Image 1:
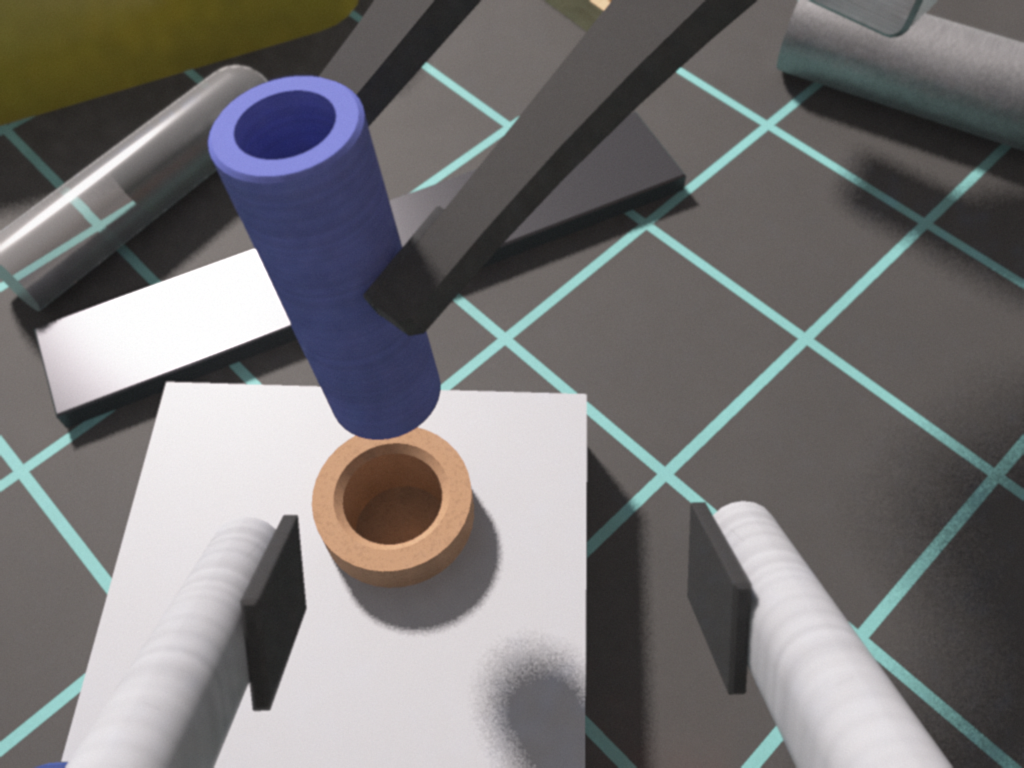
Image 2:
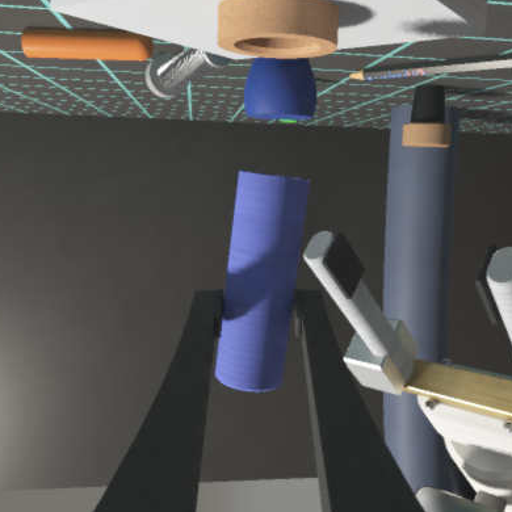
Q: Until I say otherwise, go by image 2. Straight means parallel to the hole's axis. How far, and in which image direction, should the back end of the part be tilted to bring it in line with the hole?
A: 5.5° to the right
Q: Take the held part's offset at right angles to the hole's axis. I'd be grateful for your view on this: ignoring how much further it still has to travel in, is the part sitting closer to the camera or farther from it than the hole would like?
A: closer
